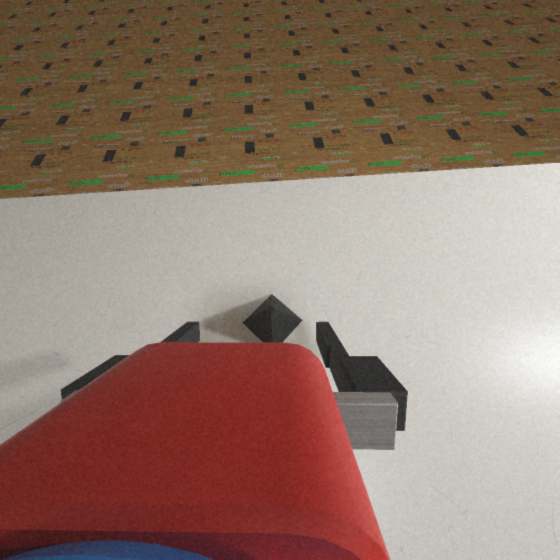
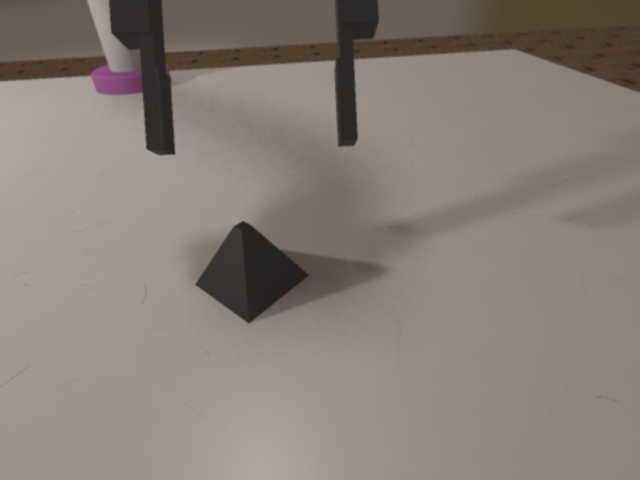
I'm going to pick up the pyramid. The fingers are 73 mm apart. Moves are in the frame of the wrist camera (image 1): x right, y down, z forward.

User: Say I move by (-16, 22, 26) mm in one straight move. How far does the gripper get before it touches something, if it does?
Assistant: All the way

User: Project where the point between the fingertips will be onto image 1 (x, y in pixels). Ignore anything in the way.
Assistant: (239, 353)

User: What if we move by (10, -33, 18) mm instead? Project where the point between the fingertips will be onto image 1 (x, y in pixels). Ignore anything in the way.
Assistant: (274, 278)

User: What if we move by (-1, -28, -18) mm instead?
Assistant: (252, 287)
